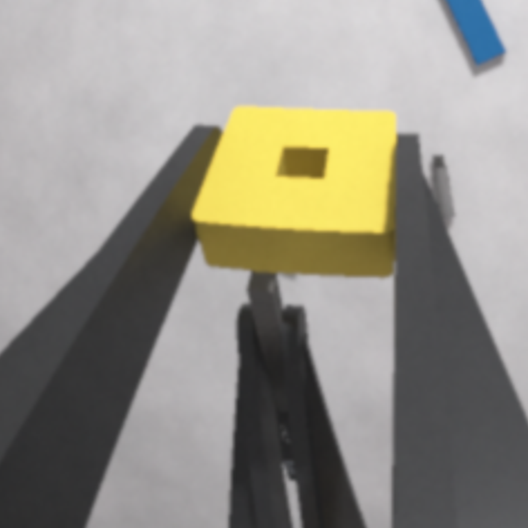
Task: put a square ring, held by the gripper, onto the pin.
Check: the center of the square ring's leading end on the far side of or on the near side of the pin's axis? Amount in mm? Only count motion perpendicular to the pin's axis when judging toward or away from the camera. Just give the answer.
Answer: 4 mm to the near side

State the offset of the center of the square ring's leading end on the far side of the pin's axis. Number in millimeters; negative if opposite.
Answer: -4

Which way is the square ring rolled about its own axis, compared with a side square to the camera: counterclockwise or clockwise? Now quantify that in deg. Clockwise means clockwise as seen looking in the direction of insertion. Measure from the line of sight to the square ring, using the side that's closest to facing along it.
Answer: 11 degrees clockwise

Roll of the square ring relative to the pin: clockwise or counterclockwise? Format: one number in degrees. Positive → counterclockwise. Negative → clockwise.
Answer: +1
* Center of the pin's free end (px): [261, 280]
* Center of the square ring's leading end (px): [307, 209]
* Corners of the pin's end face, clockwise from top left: [251, 269], [276, 271], [272, 291], [246, 289]
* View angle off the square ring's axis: 46 degrees

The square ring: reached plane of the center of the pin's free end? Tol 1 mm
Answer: No
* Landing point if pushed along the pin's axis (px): [316, 286]
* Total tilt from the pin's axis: 0 degrees
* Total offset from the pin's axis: 13 mm
